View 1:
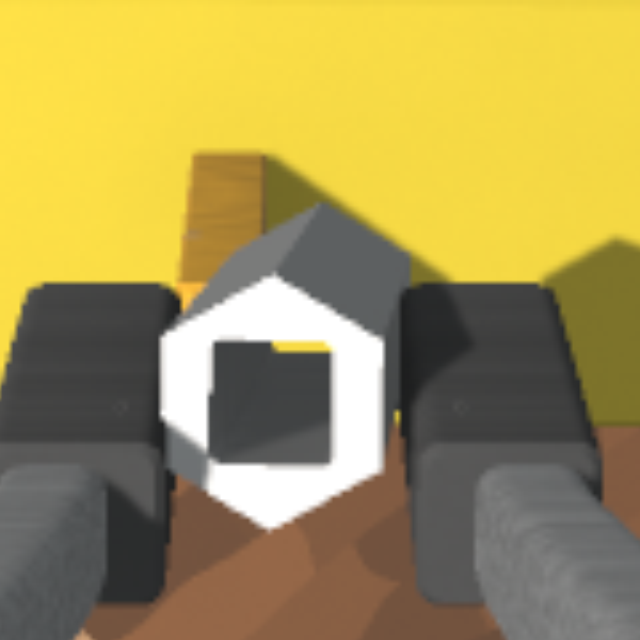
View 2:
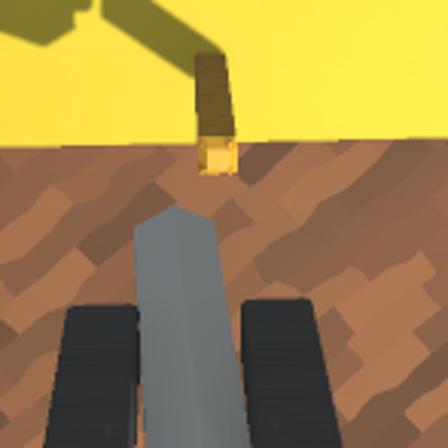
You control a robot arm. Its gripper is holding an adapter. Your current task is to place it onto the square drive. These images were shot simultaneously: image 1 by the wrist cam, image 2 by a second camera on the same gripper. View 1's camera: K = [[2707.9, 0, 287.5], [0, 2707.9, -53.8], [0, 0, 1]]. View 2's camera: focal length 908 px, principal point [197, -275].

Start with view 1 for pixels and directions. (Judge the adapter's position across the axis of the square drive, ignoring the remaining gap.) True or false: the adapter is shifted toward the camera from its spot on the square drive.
True

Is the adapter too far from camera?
No

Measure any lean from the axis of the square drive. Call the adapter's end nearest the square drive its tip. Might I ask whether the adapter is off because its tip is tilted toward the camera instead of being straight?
No

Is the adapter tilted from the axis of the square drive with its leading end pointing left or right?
right

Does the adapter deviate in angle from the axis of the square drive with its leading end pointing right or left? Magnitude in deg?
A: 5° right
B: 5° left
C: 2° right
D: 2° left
A

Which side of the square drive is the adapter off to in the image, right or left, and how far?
Right, 7.1 mm

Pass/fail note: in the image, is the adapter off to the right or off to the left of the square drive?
Off to the right
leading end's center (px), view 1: [322, 303]
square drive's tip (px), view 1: [219, 330]
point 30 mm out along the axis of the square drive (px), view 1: [207, 504]
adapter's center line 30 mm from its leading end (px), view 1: [283, 379]
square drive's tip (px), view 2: [218, 159]
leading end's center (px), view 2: [173, 241]
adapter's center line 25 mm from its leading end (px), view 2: [191, 404]
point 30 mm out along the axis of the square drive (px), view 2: [228, 284]
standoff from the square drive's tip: 11.2 mm
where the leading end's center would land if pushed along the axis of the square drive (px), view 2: [174, 197]
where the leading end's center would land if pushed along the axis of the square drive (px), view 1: [320, 248]

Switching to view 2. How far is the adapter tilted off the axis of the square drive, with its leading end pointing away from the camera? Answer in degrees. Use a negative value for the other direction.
-12

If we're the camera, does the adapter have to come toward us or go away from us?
toward us
